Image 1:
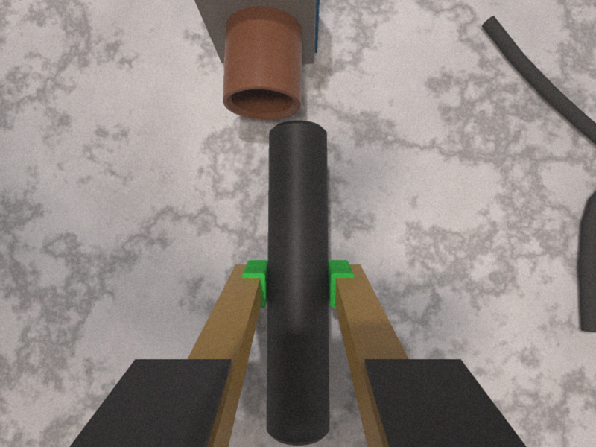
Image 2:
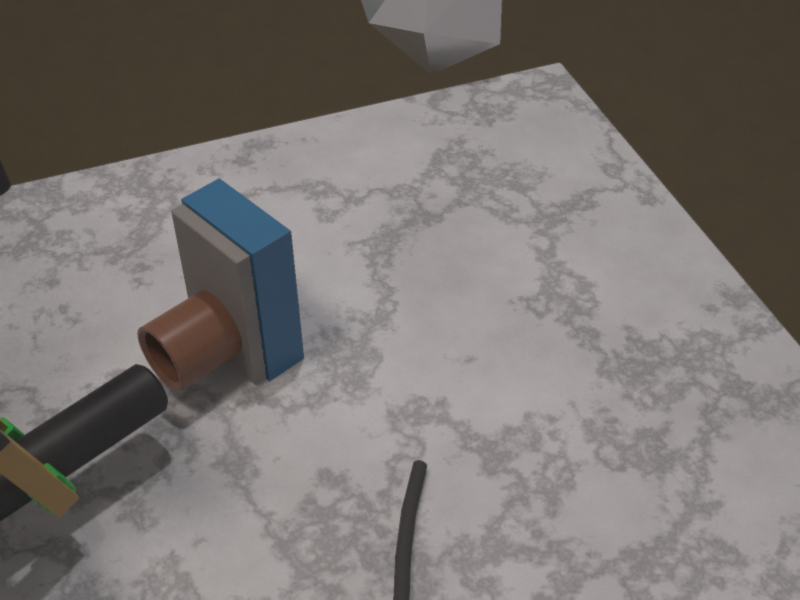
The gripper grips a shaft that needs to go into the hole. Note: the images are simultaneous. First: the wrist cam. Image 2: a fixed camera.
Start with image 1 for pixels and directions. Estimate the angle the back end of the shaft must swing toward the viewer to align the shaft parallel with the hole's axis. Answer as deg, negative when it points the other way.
-0.2

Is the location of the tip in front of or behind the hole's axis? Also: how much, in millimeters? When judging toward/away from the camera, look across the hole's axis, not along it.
In front, 7.6 mm

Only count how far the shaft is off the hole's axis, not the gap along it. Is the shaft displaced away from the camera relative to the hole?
No

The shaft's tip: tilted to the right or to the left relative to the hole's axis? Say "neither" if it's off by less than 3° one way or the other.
neither

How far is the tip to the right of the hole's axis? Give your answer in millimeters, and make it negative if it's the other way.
+15.7

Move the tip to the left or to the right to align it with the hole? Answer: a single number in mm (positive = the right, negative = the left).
-15.7
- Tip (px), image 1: (297, 129)
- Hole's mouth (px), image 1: (262, 105)
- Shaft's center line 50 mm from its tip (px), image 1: (297, 248)
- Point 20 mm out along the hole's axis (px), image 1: (260, 149)
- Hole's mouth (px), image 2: (159, 359)
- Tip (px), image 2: (153, 385)
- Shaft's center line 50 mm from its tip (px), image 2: (57, 448)
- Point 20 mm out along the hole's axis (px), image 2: (122, 382)
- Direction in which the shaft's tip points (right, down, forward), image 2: [0.71, -0.50, 0.50]
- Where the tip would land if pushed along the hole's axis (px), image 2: (178, 369)
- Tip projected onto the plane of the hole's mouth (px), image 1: (298, 99)

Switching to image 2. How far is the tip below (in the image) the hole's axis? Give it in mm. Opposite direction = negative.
+8.4
